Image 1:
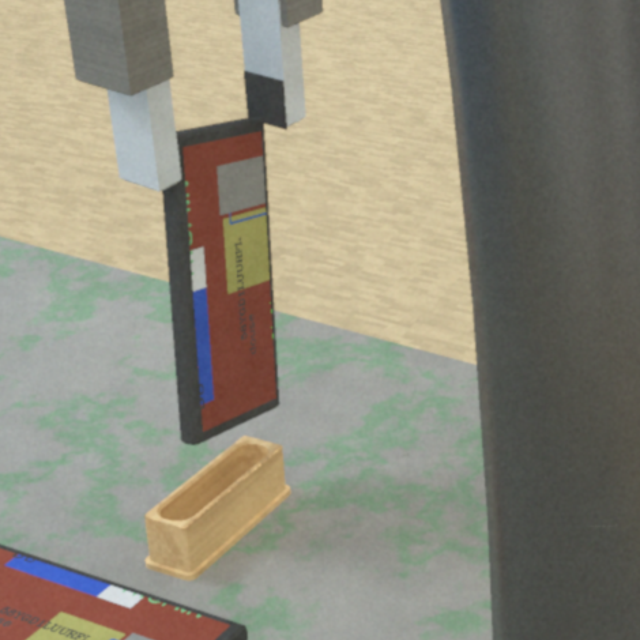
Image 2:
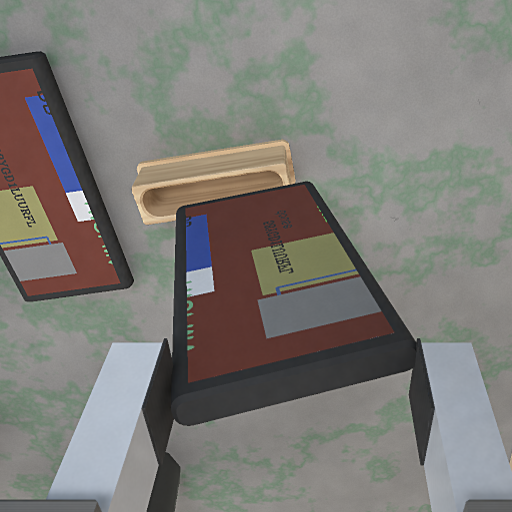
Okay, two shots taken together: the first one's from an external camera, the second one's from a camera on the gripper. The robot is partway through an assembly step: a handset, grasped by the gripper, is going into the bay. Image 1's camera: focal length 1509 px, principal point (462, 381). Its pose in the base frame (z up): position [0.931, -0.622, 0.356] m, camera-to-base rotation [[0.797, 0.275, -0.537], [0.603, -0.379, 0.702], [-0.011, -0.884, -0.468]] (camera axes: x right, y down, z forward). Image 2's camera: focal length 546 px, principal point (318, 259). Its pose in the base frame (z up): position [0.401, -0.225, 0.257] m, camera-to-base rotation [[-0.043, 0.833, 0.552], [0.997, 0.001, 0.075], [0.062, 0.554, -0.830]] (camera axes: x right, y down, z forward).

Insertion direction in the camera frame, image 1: [0.01, 0.88, 0.47]
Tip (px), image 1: (232, 424)
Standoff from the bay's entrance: 17.1 mm
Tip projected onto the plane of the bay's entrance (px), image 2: (248, 185)

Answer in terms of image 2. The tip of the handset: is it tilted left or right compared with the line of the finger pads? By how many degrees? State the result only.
Left, 13 degrees

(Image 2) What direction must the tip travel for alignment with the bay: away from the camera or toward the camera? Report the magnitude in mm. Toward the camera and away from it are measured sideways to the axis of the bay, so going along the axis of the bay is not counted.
Away, 8.2 mm

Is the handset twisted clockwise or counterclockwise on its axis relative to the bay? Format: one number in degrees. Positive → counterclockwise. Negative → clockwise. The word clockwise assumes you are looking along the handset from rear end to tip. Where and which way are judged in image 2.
-1

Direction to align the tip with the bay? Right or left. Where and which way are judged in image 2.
Left

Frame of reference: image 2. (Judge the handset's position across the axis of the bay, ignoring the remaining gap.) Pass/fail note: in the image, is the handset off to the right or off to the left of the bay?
Off to the right
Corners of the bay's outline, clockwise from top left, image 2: (138, 191), (279, 169), (285, 198), (148, 219)
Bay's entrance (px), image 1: (215, 478)
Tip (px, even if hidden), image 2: (246, 202)

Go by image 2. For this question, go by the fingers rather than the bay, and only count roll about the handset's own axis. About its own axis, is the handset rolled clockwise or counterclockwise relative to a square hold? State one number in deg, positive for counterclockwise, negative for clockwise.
+7

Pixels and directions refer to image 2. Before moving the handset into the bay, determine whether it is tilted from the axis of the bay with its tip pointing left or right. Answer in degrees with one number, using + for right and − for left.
-7

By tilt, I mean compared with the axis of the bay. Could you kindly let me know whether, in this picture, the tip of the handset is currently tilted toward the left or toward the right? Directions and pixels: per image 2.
The tip is tilted toward the left.
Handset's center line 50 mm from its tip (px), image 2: (261, 251)
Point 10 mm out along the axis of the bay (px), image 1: (213, 458)
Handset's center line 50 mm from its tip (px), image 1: (224, 309)
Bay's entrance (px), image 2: (213, 195)

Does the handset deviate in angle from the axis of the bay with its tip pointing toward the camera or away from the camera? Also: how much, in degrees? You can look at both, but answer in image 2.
Away, 9 degrees

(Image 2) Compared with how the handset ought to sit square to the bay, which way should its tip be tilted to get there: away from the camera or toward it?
Toward it
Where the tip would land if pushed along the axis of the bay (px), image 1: (235, 458)
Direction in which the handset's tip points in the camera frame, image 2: [-0.22, -0.44, 0.87]
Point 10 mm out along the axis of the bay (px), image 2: (210, 205)
